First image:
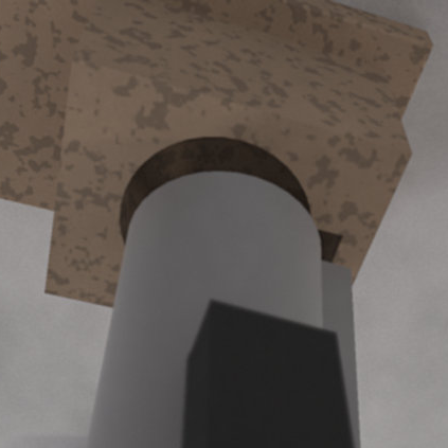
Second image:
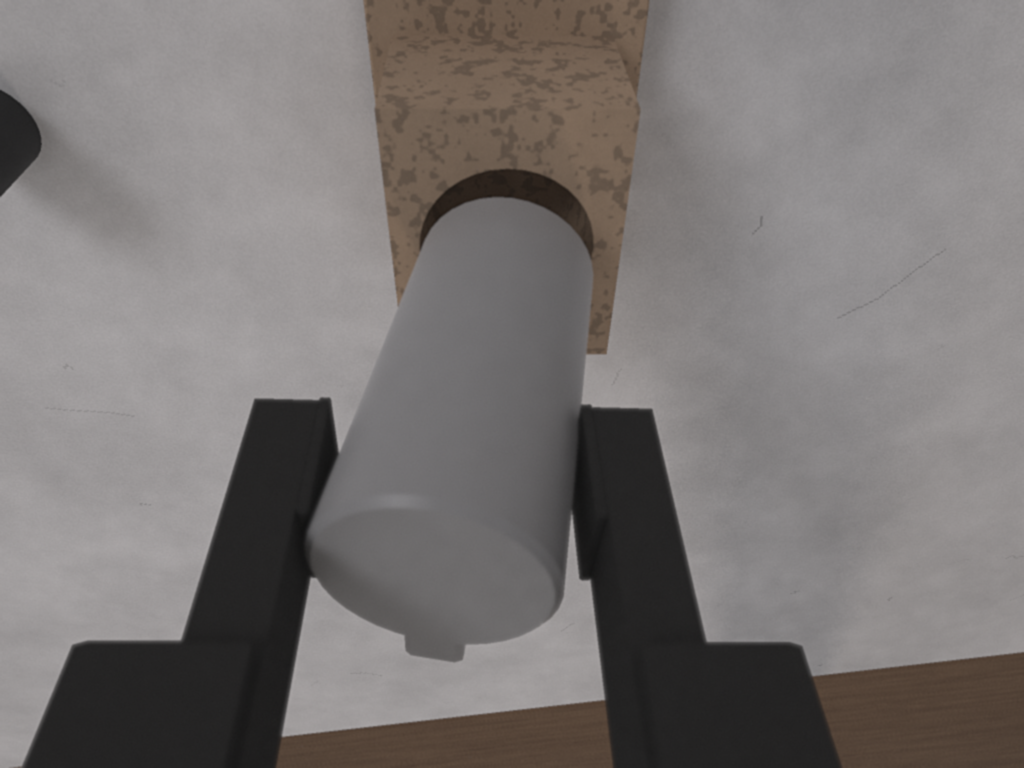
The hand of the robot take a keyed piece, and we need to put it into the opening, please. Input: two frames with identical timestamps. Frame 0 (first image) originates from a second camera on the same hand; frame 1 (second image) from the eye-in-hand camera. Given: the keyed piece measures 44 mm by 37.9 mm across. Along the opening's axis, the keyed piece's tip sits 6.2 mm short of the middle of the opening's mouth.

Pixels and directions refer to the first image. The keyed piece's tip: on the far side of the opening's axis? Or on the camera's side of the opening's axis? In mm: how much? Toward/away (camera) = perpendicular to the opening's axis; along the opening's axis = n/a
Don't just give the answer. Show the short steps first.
The first image: tip at x=224, y=247, opening at x=216, y=228
The second image: tip at x=506, y=272, opening at x=506, y=249
Let g be the gap along the axis, d the offset away from the first image's camera, and s the offset to the right in the first image
s ≈ 1.9 mm
In the first image it looks 3.7 mm out along the axis: 0.52 g + 0.85 d - 0.01 s = 3.7
In the second image it looks -0.3 mm across the axis (right is positive): -0.99 d + 0.16 s = -0.3
Solving: g = 6.2 mm, d = 0.6 mm
Answer: 0.6 mm to the far side
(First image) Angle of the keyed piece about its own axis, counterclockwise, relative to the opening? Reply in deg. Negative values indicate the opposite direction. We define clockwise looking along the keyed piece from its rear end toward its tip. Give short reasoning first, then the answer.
Across its tip, its midline runs from x=121, y=218 to x=321, y=275
Matched to the opening, that would run from x=120, y=222 to x=323, y=271
So it's rolled about 3° clockwise
Answer: -3
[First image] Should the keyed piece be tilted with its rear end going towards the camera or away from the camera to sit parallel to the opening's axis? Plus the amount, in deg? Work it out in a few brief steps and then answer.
If it were straight, the keyed piece would be seen about 33° from end-on
It's seen about 42° from end-on
Its rear end leans 42 - 33 = 9° away from the camera, so its tip points towards the camera
Answer: 9 degrees towards
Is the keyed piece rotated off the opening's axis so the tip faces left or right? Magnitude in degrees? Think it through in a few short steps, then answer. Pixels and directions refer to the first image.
Tip at x=224, y=247
10 mm back along its center line: x=221, y=283
If it were straight, that would be at x=223, y=277
The difference has a component of 1.8 px left
At about 5.29 px/mm, that's 1.8 / 5.29 = 0.3 mm
Its rear end leans asin(0.3 / 10) = 2° that way, so its tip points right
Answer: 2 degrees right
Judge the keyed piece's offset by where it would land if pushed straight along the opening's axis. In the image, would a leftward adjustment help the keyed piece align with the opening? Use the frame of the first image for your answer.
Yes
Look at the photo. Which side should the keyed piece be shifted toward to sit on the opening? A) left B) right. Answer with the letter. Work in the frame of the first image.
A
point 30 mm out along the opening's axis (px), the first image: x=211, y=319
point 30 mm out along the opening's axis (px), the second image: x=511, y=335
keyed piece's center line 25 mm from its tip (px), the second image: x=488, y=346
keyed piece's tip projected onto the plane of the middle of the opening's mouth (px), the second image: x=506, y=256
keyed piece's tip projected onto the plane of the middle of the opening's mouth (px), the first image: x=225, y=231
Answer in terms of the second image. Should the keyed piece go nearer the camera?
Yes
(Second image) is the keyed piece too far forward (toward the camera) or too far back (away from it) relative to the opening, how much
too far back, 2.0 mm
